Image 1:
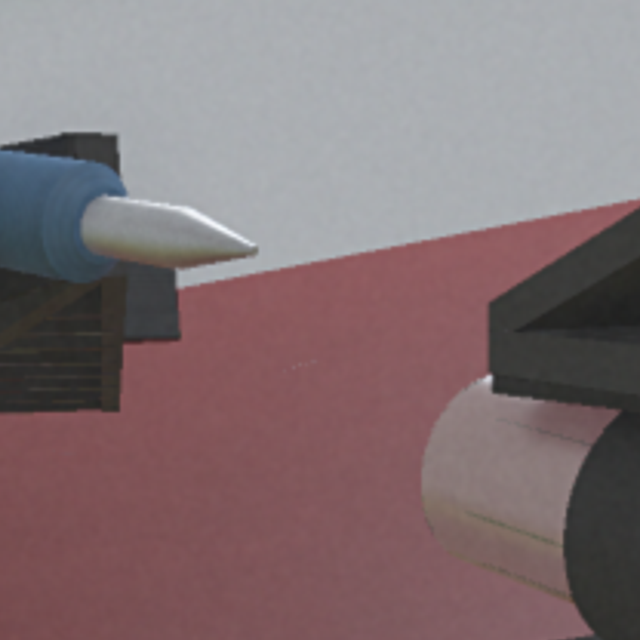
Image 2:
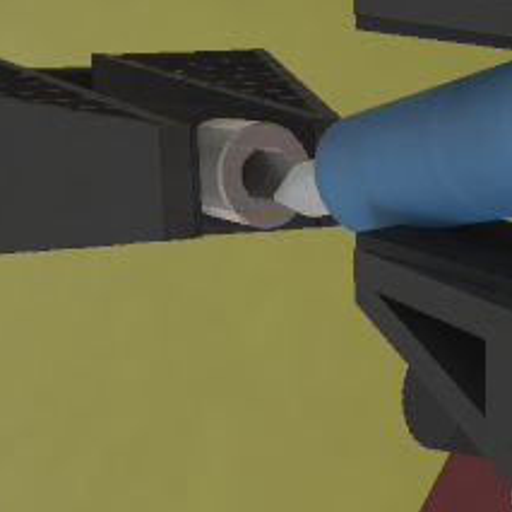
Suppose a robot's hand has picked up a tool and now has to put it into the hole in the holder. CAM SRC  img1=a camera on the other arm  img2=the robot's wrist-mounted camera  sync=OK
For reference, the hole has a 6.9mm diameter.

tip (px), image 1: [255, 251]
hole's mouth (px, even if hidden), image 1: [488, 468]
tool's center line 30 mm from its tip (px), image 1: [13, 210]
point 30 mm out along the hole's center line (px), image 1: [221, 382]
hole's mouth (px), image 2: [266, 174]
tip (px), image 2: [277, 197]
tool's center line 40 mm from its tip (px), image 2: [496, 143]
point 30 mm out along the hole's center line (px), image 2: [394, 196]
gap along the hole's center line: 26.2 mm
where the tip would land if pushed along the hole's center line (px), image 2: [180, 178]
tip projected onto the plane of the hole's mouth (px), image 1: [497, 300]
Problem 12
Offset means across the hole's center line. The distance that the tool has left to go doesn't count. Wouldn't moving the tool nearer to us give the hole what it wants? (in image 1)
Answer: No
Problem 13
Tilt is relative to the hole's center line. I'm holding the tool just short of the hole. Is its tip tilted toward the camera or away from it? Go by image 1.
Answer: Away from the camera.
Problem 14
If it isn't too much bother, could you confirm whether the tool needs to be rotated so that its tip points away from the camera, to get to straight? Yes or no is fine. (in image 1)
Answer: No
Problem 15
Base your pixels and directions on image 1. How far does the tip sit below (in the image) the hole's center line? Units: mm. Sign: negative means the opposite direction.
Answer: -11.1
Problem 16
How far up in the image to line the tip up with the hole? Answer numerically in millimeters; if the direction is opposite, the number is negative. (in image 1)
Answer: -11.1
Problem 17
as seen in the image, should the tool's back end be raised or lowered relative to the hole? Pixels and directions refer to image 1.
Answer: it should be raised.
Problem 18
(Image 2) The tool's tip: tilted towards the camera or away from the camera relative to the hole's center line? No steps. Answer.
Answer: away
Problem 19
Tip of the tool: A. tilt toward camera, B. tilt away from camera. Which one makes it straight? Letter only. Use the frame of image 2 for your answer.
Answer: A
